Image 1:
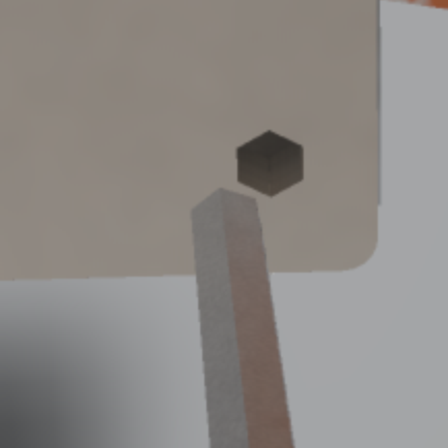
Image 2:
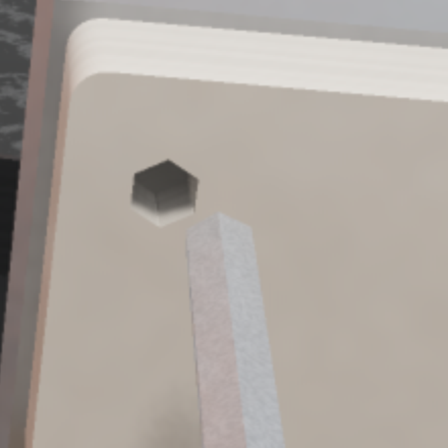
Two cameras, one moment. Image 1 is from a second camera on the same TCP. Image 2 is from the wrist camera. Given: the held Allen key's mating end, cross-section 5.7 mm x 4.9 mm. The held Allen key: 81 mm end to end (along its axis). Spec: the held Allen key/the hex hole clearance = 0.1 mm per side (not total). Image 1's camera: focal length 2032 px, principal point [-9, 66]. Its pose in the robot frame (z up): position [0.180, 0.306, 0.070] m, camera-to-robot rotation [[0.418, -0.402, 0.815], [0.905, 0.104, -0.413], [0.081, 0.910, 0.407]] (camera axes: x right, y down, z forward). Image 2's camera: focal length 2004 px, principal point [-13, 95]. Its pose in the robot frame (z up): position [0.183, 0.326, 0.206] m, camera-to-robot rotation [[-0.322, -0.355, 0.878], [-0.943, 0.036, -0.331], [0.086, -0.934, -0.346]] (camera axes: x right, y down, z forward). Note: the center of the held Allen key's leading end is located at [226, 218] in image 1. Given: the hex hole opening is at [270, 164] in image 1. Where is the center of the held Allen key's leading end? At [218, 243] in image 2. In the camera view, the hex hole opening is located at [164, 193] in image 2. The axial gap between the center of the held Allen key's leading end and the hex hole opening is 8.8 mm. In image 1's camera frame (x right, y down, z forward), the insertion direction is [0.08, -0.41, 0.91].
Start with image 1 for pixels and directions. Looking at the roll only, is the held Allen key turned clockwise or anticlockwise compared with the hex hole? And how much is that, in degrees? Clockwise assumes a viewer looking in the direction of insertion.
8 degrees anticlockwise

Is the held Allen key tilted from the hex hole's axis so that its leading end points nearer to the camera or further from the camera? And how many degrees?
2 degrees further
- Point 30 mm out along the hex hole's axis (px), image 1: [288, 373]
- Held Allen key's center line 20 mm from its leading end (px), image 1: [242, 354]
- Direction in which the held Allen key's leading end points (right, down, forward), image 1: [0.05, -0.38, 0.92]
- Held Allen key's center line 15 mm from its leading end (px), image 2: [230, 339]
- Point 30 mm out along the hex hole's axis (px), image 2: [193, 371]
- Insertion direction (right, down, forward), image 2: [0.02, -0.35, 0.94]
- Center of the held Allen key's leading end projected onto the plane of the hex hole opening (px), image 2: [208, 197]
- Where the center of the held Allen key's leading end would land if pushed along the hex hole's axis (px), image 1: [224, 165]

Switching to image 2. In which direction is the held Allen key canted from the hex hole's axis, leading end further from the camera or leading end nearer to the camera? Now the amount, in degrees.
1 degree nearer

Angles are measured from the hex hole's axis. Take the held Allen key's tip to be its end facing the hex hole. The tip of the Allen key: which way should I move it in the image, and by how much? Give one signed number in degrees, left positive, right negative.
2°
